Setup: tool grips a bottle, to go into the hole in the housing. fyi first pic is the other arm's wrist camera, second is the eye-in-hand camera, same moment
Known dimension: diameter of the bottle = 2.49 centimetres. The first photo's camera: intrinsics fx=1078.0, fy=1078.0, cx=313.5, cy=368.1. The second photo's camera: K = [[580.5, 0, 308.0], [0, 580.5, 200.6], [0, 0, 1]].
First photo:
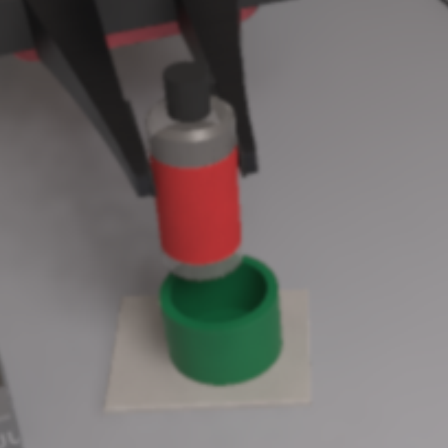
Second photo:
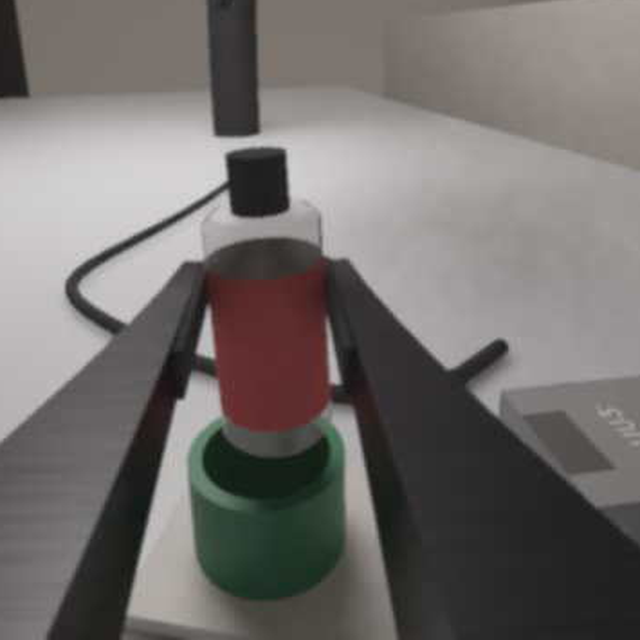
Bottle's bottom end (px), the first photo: (203, 259)
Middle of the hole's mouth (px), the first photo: (218, 289)
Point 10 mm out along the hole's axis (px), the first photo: (215, 265)
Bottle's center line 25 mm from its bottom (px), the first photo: (196, 192)
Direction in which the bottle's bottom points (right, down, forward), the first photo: [0.00, 0.72, 0.69]
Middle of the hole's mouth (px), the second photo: (266, 450)
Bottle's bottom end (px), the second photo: (278, 425)
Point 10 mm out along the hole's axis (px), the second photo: (264, 414)
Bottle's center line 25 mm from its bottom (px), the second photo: (270, 327)
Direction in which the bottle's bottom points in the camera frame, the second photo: [0.06, 0.96, 0.27]
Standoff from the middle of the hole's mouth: 9.9 mm
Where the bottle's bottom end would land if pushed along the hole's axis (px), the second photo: (279, 462)
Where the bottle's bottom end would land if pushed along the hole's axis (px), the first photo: (206, 283)

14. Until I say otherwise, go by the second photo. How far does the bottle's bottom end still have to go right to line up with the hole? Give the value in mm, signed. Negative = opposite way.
-3.0

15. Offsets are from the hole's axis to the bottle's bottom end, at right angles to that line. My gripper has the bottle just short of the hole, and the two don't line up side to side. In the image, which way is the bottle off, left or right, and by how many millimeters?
Right, 3.0 mm

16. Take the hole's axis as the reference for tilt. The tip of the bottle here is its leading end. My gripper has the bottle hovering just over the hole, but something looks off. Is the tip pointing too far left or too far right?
Too far right.

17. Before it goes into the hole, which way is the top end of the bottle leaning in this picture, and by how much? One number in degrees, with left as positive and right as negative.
2°

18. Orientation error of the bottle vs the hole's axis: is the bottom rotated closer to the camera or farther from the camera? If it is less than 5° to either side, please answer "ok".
ok

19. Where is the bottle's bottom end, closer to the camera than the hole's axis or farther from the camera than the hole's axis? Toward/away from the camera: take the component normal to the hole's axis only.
Closer

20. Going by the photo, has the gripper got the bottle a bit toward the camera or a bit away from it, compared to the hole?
A bit toward the camera, 4.3 mm.
